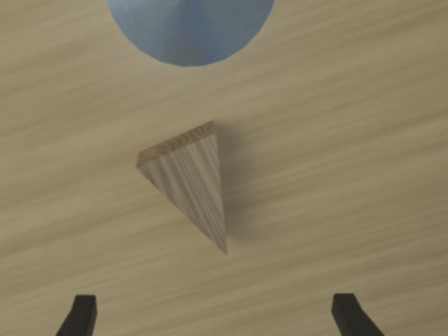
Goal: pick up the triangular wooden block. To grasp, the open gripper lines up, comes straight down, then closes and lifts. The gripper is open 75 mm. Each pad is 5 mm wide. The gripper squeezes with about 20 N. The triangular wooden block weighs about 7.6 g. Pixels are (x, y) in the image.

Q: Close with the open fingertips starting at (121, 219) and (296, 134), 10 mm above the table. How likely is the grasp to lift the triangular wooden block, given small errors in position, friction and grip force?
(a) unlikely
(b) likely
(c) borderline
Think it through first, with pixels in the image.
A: Way in: clear.
The fingers overlap it by 6 mm from their tips.
Width at the pads: 22 mm
Once gripped, the pads press on it about 20° from head-on.
Weight: about 7.6 g
Center of mass: (193, 179), 1 mm horizontally from the middle of where it's gripped
The pads can hold that.
Answer: b
